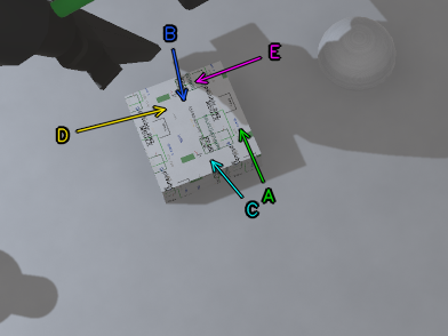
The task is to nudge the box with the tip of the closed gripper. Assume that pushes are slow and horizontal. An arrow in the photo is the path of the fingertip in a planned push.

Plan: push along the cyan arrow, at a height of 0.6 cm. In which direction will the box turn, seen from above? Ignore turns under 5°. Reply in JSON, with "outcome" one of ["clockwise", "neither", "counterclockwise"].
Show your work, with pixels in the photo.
The push goes from (241, 197) to (212, 161).
In the photo, it goes mostly up.
The center of mass is at (193, 131). Projected to the push's height, it's at (194, 135).
The push's line passes through the center of mass.
Pushing up, through the center of mass, slides it with almost no turn.
Answer: {"outcome": "neither"}
